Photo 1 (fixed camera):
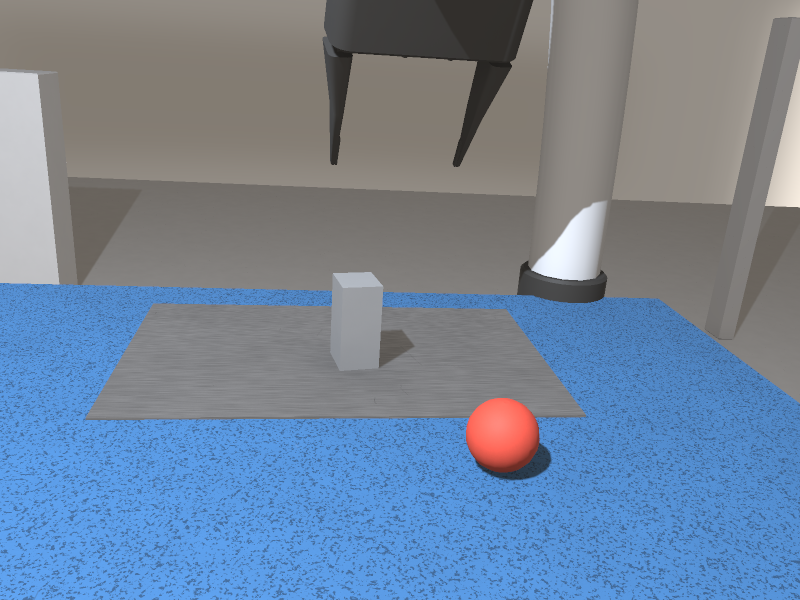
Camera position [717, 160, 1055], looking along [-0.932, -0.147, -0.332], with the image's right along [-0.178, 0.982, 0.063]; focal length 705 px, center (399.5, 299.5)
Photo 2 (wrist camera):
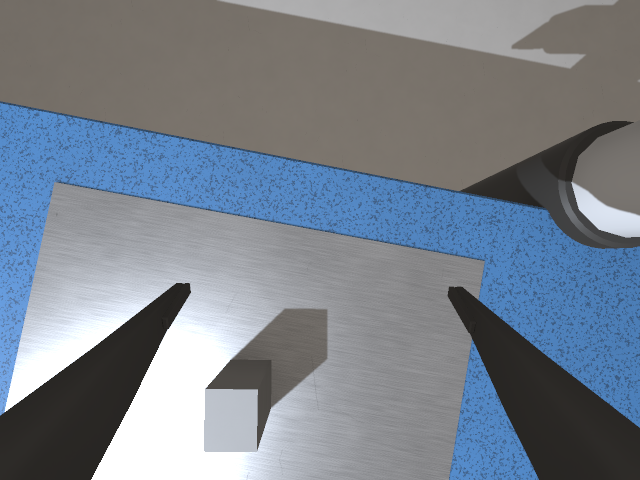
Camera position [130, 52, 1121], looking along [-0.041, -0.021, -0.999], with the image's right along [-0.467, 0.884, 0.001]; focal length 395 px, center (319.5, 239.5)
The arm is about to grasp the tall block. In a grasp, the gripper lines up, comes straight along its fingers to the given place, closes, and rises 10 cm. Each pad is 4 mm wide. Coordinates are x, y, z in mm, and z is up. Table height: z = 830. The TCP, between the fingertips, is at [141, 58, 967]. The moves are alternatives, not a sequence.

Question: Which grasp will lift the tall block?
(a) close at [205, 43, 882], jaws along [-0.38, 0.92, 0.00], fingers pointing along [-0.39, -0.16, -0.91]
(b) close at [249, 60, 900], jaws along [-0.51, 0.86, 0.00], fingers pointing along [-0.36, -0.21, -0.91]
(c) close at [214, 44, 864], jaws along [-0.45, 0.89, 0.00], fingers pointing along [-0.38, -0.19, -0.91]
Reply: (c)

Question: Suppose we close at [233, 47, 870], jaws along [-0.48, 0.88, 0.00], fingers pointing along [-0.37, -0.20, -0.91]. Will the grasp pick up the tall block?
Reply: Yes

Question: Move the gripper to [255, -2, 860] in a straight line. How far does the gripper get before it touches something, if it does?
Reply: About 135 mm

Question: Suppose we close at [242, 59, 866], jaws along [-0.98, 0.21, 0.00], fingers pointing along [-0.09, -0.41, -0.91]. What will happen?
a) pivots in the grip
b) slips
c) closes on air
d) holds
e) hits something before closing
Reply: b

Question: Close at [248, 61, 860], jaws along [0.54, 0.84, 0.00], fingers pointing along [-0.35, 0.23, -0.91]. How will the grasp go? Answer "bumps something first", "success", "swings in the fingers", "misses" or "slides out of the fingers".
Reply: slides out of the fingers

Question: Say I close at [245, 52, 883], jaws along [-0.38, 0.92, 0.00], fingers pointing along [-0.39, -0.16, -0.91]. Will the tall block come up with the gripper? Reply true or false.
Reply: true

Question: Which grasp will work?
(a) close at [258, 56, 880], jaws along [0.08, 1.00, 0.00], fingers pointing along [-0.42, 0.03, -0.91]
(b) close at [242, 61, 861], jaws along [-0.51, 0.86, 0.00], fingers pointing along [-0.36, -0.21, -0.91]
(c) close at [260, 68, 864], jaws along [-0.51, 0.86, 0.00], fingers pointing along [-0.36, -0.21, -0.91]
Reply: (b)

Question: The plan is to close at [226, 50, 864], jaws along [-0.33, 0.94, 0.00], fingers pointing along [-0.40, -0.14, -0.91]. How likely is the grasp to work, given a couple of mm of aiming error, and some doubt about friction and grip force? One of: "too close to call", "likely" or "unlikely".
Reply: likely
